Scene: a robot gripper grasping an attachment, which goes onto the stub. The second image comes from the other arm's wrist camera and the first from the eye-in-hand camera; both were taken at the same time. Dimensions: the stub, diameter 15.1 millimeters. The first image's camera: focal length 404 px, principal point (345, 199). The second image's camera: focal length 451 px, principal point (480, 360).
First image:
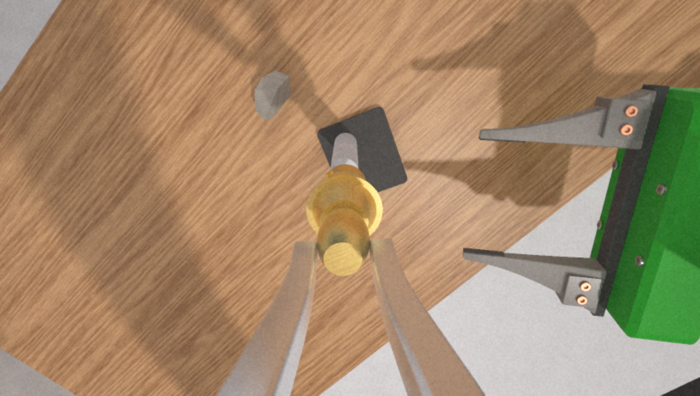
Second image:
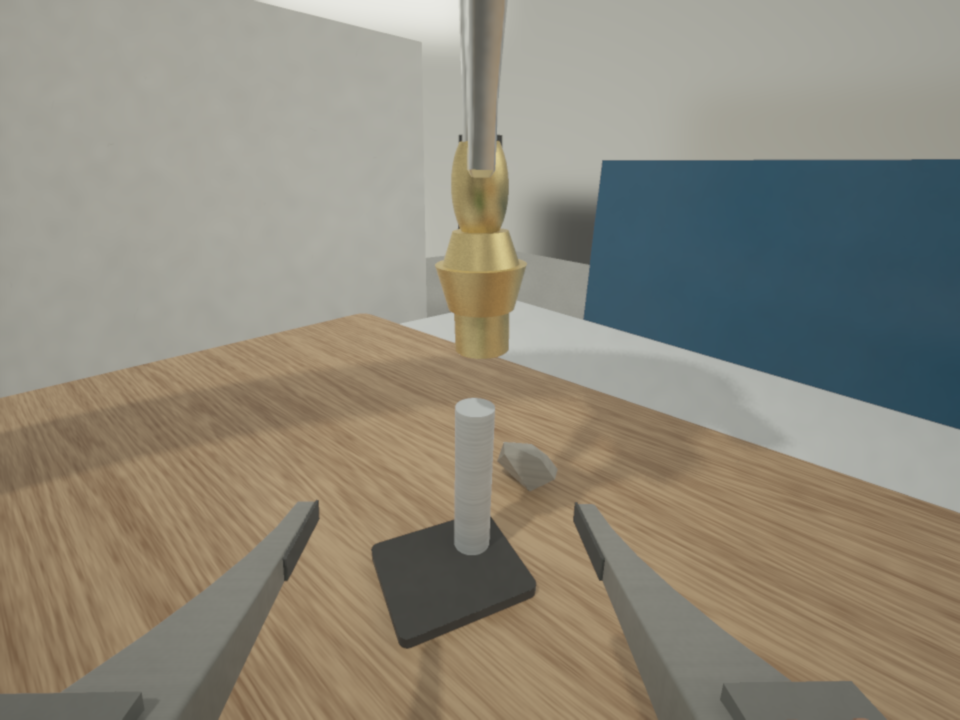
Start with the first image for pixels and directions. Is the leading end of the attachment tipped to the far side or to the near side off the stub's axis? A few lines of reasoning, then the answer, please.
Leading end at (345, 183)
50 mm back along its center line: (343, 234)
If it were straight, that would be at (343, 228)
The difference has a component of 5.4 px to the far side
At about 2.57 px/mm, that's 5.4 / 2.57 = 2.1 mm
Its tail end leans asin(2.1 / 50) = 2° that way, so its leading end points to the near side
=> Near side

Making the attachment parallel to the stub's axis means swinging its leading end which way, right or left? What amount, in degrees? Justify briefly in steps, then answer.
Leading end at (345, 183)
50 mm back along its center line: (343, 234)
If it were straight, that would be at (343, 228)
The difference has a component of 0.0 px right
At about 2.84 px/mm, that's 0.0 / 2.84 = 0.0 mm
Its tail end leans asin(0.0 / 50) = 0° that way
=> 0 degrees

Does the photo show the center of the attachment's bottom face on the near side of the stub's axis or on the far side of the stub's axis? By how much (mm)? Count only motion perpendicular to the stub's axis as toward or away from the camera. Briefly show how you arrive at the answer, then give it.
The first image: leading end at (345, 183), stub at (344, 172)
The second image: leading end at (482, 349), stub at (475, 407)
Let g be the gap along the axis, d the offset away from the first image's camera, and s the offset to the right in the first image
s ≈ 0.6 mm
In the first image it looks 5.1 mm out along the axis: 0.29 g + 0.96 d = 5.1
In the second image it looks 20.8 mm out along the axis: 0.88 g - 0.02 d - 0.47 s = 20.8
Solving: g = 23.9 mm, d = -1.9 mm
=> Near side, 1.9 mm

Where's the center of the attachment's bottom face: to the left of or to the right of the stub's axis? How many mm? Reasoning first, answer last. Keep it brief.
Leading end at (345, 183), stub at (344, 172)
Gap along the axis ≈ 23.9 mm
Pushed straight on, it lands at (345, 169)
Its miss has a component of 1.2 px right
Scale that way ≈ 1.91 px/mm
Offset = 1.2 / 1.91 = 0.6 mm
=> Right, 0.6 mm
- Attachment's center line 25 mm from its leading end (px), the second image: (481, 279)
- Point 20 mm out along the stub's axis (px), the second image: (476, 358)
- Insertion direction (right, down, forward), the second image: [-0.03, 0.92, 0.38]
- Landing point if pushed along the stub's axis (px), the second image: (480, 408)
